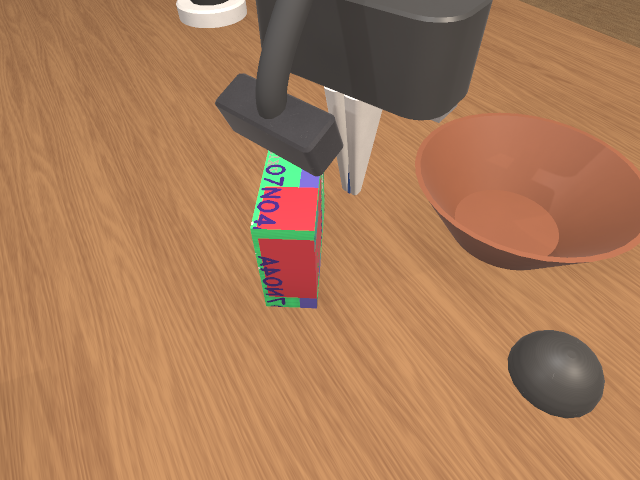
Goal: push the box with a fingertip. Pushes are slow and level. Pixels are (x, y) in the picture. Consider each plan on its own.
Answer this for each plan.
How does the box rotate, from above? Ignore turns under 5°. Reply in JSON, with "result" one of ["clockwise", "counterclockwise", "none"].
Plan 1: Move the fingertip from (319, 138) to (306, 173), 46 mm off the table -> {"result": "none"}
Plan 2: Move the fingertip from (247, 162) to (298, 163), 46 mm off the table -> {"result": "clockwise"}
